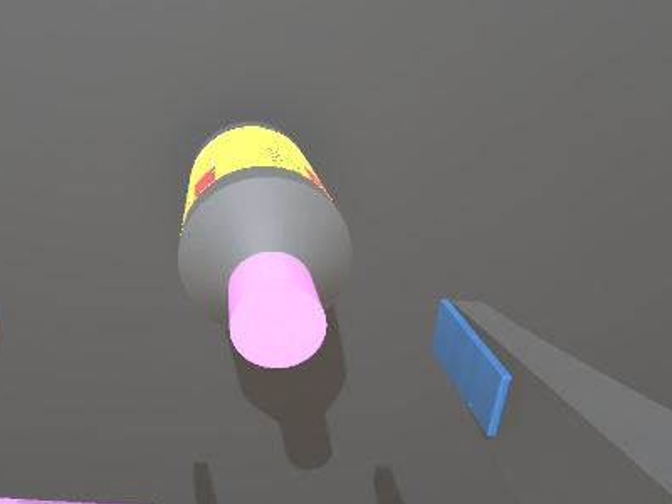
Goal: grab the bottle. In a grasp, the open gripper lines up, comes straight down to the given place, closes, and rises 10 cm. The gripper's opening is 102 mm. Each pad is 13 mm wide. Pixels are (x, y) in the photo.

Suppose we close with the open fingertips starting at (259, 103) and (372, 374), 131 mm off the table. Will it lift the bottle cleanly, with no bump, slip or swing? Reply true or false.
false
